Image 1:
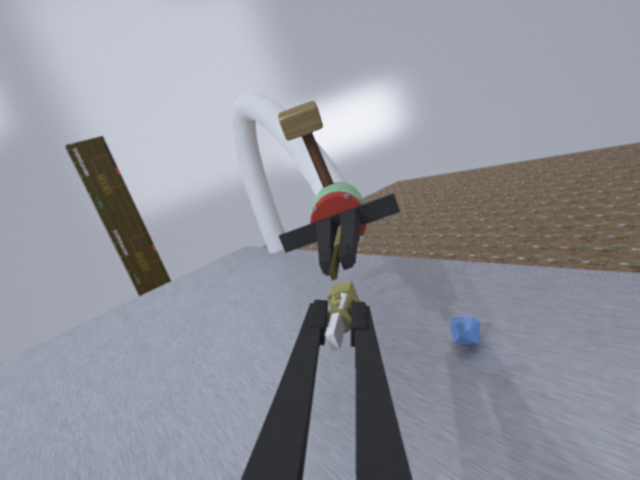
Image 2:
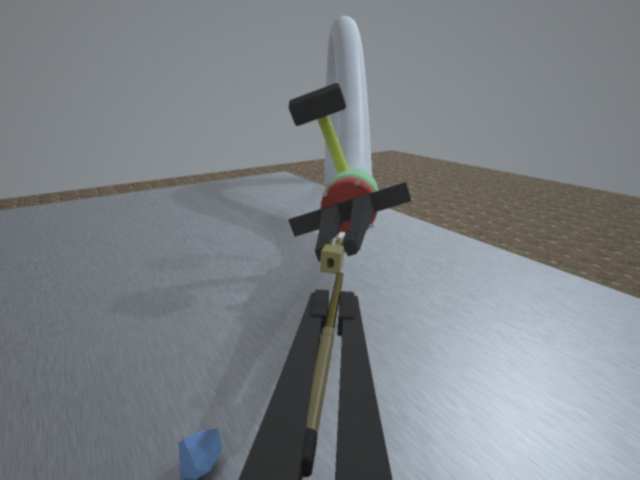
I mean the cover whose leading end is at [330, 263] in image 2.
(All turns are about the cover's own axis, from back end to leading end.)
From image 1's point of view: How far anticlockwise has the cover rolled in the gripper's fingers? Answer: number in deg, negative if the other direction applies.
22

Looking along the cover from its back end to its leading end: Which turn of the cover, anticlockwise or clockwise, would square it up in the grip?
clockwise

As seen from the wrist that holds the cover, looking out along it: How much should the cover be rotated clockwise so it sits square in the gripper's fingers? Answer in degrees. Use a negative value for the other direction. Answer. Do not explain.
22

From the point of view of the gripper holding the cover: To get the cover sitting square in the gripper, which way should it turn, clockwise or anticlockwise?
clockwise
